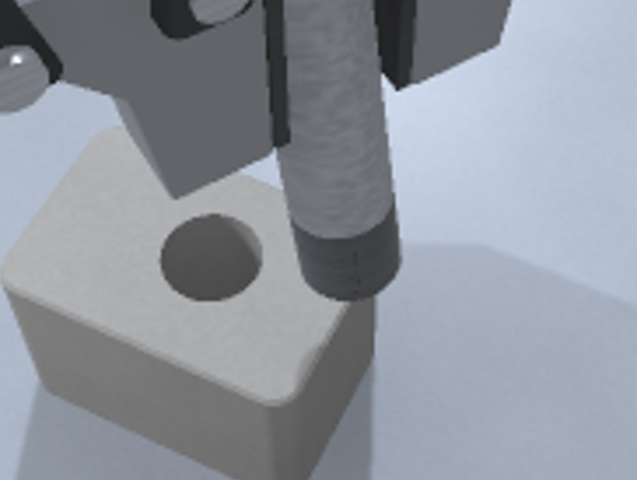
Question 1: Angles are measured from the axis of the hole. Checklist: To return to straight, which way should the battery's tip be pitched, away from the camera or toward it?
The tip should be pitched 6° away from the camera.

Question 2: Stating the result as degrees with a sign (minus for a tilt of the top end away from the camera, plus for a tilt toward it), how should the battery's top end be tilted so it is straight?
+6°

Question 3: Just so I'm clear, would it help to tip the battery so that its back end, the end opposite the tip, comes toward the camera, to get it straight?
Yes

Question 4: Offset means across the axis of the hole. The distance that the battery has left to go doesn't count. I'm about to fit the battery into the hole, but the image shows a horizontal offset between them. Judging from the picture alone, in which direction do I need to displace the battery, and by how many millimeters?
Left, 14.7 mm.

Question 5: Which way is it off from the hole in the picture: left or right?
Right

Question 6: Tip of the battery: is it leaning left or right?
Right.

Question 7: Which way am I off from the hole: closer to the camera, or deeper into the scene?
Closer to the camera.
